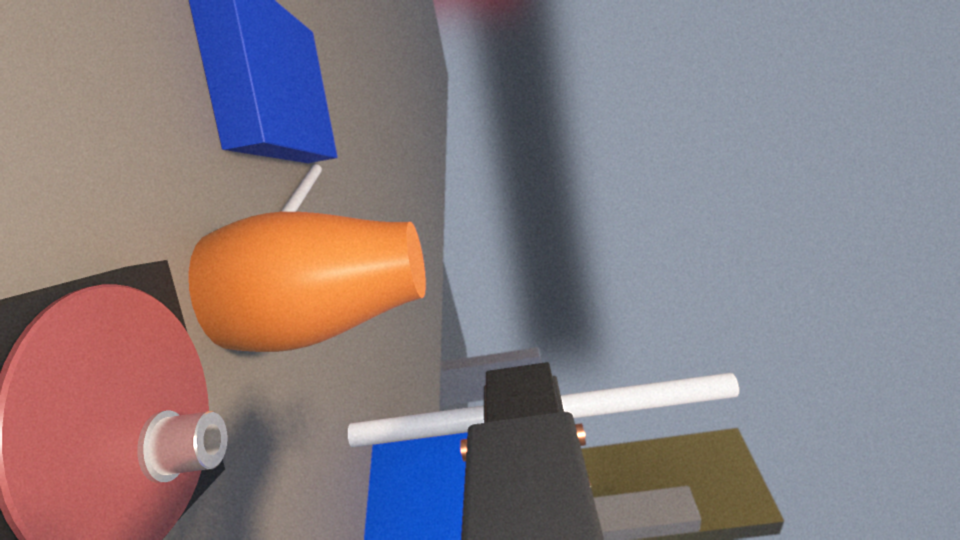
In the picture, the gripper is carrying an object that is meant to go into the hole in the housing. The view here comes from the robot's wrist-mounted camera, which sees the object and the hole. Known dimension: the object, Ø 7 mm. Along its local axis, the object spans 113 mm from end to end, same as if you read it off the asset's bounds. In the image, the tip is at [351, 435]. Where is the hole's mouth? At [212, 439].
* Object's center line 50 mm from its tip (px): [516, 413]
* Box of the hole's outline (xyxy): [203, 423, 221, 455]
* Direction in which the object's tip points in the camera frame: [-0.99, 0.15, 0.06]
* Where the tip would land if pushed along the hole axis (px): [218, 453]
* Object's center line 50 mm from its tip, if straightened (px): [516, 412]

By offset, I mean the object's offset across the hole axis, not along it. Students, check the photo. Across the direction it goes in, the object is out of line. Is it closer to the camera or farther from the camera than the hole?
Farther

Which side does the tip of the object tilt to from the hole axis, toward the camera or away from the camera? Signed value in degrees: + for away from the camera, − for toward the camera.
-1
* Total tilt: 1°
